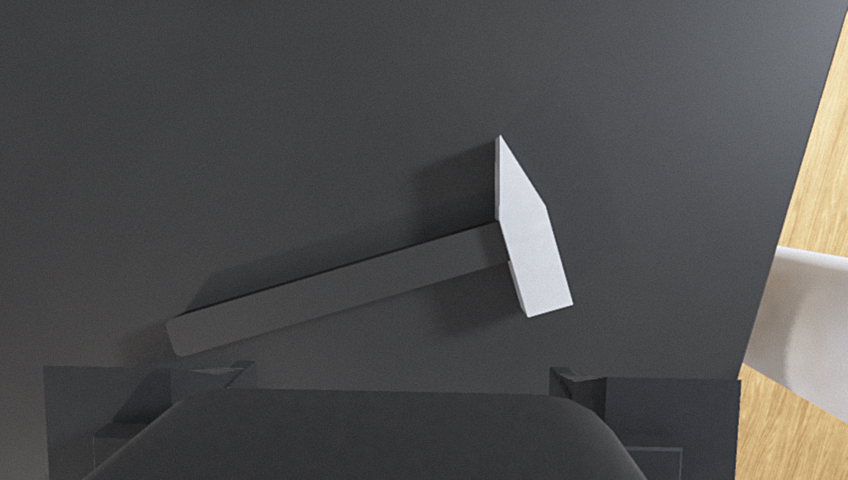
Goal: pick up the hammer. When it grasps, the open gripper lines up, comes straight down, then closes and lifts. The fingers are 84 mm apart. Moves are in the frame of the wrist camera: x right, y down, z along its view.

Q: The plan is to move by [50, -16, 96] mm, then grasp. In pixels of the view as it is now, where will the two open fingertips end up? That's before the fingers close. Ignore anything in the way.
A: [426, 291] and [609, 293]

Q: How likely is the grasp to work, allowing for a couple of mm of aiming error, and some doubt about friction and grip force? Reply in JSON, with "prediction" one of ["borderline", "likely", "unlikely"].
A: {"prediction": "borderline"}

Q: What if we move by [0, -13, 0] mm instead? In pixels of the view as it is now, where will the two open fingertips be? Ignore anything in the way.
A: [257, 328] and [548, 334]

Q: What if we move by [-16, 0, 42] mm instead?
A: [249, 347] and [479, 351]
